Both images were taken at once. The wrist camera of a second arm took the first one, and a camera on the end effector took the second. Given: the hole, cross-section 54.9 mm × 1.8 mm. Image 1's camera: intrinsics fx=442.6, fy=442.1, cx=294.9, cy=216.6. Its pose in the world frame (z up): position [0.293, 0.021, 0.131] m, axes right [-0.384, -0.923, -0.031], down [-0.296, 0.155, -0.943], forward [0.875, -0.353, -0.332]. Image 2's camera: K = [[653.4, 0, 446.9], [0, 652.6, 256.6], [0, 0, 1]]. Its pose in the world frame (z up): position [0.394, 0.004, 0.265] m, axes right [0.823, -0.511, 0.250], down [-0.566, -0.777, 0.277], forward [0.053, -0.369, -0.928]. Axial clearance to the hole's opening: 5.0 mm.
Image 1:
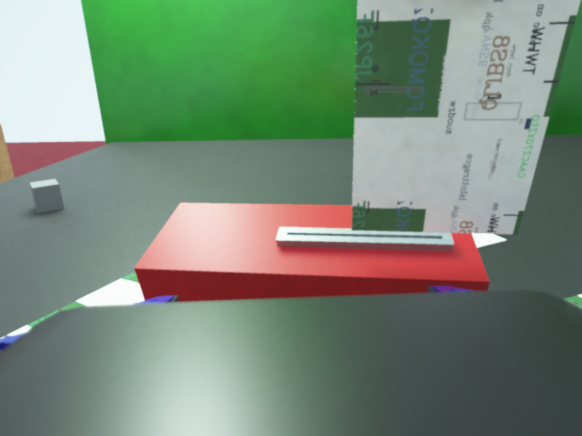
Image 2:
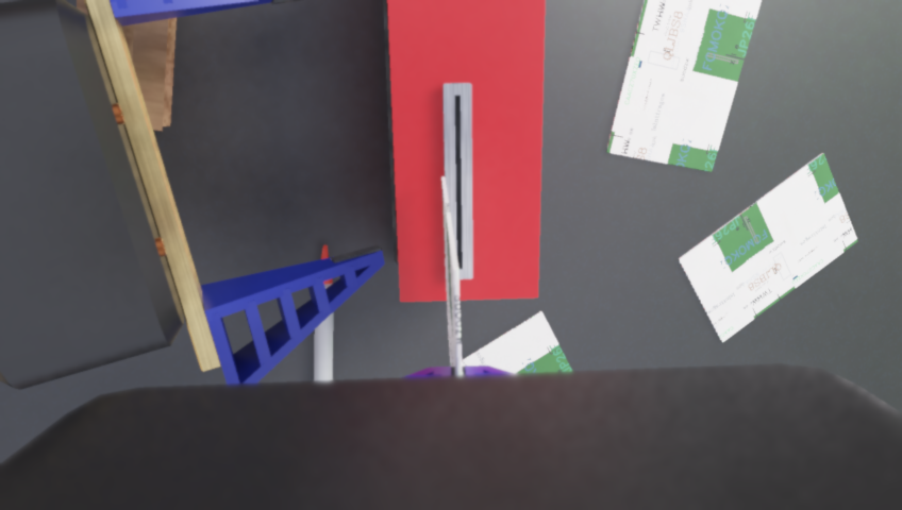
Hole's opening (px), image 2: (458, 185)
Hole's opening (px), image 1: (362, 235)
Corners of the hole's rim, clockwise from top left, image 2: (454, 96), (460, 96), (462, 267), (456, 268)
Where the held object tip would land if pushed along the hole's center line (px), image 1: (431, 244)
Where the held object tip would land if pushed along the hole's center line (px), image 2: (446, 257)
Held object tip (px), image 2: (446, 261)
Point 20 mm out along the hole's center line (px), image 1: (363, 185)
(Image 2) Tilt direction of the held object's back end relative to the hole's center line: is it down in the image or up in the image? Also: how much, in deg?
1° down
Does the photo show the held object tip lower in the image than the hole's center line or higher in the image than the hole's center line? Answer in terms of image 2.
Lower
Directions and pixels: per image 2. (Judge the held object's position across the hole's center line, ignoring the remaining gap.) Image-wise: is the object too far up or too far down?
Too far down
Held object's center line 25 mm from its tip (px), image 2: (449, 289)
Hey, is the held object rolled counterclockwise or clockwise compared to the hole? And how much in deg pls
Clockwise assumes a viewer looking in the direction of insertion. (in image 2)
1° counterclockwise
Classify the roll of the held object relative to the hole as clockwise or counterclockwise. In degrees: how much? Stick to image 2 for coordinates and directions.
1° counterclockwise
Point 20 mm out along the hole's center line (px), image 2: (462, 198)
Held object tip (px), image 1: (432, 232)
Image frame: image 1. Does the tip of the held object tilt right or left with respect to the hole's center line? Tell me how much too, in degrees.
1° left
